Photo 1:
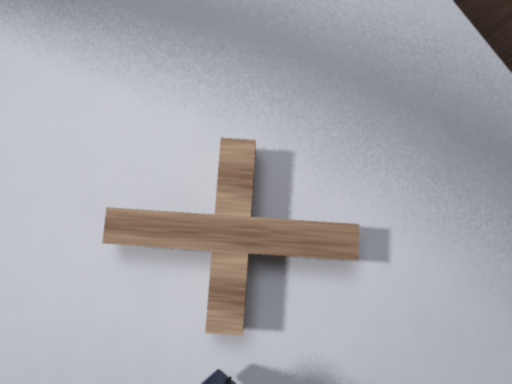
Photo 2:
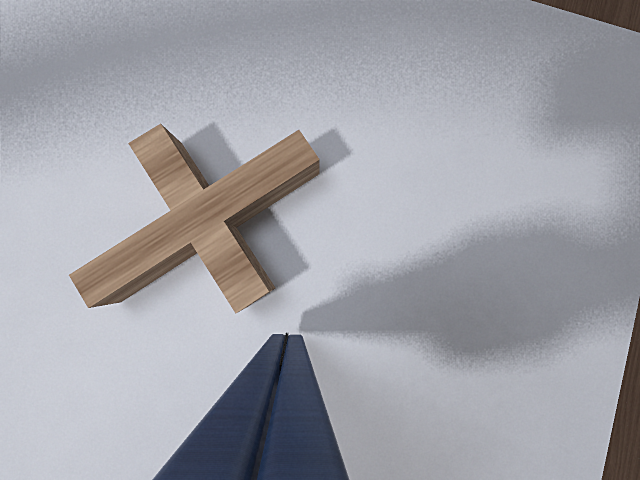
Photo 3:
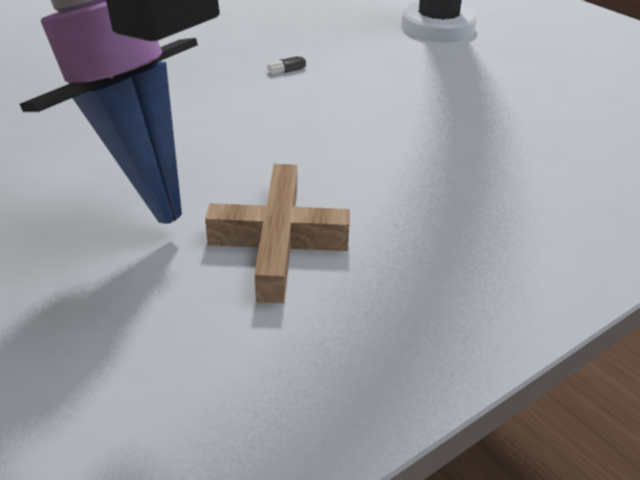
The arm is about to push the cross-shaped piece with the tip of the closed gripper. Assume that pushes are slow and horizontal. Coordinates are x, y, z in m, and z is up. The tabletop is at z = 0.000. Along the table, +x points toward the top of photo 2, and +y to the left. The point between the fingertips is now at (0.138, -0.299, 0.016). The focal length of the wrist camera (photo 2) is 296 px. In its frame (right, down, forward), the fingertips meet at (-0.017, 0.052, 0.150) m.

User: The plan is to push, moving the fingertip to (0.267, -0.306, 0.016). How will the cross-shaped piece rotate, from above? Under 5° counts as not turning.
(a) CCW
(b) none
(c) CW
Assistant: a

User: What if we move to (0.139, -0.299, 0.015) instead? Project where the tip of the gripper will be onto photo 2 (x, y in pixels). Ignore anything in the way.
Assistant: (287, 340)

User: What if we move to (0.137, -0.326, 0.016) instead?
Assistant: (340, 344)

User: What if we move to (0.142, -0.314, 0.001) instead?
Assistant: (316, 329)

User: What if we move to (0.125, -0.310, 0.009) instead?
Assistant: (308, 364)
